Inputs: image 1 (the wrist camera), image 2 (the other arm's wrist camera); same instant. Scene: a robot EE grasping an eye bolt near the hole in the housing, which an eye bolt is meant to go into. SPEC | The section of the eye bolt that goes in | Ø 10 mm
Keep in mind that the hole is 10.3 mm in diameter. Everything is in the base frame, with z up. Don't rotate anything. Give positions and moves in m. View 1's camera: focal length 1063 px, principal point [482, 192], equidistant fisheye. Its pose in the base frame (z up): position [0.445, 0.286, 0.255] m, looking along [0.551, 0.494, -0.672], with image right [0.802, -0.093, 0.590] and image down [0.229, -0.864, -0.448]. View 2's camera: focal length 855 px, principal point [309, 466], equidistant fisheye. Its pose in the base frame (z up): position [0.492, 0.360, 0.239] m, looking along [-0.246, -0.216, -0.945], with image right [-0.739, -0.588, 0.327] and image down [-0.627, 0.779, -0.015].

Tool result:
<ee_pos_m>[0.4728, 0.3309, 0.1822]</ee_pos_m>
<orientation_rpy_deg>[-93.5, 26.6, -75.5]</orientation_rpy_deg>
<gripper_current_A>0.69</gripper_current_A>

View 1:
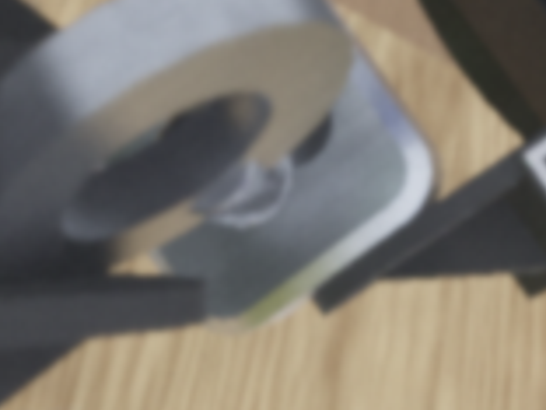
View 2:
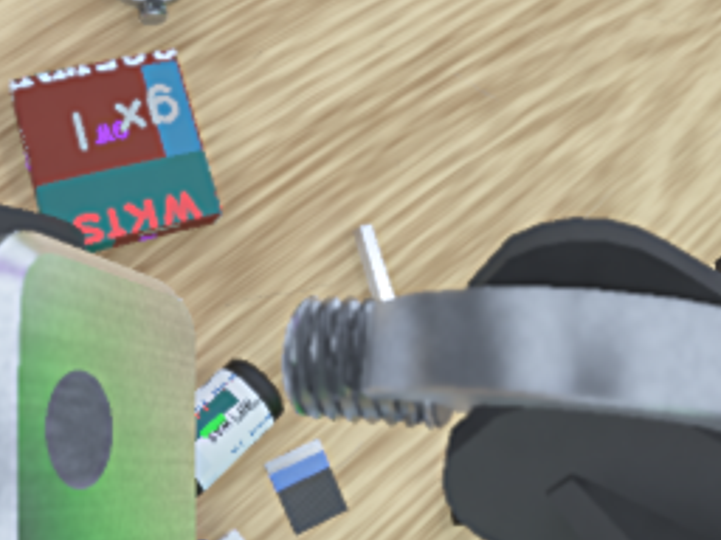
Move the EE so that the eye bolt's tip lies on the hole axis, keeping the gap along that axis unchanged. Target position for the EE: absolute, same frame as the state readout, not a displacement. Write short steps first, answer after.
Now at [0.4728, 0.3309, 0.1822]
Move by [-0.0020, 0.0056, 0.0023]
x: 0.4728 - 0.0020 = 0.4708
y: 0.3309 + 0.0056 = 0.3365
z: 0.1822 + 0.0023 = 0.1845
So: [0.4708, 0.3365, 0.1845]
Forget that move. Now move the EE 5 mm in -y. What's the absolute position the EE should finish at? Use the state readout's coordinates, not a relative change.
[0.4728, 0.3259, 0.1822]
